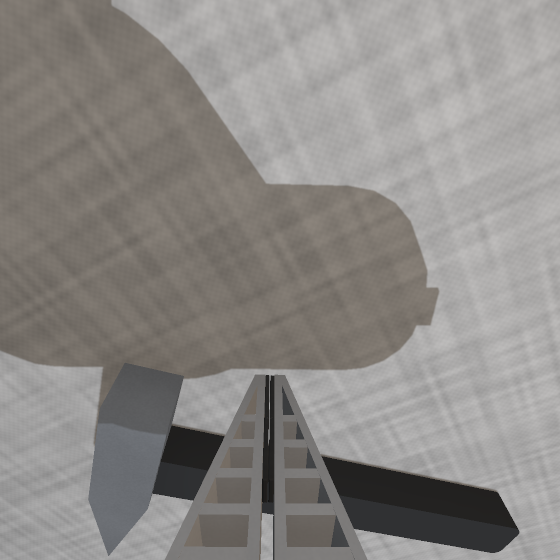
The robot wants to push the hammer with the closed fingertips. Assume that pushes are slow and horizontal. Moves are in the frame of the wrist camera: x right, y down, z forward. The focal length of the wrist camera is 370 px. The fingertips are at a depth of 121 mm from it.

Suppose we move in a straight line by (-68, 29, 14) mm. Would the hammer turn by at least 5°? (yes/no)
yes

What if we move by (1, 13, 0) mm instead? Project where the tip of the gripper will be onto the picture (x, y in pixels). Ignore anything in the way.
(273, 425)

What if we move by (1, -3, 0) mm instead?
(273, 374)
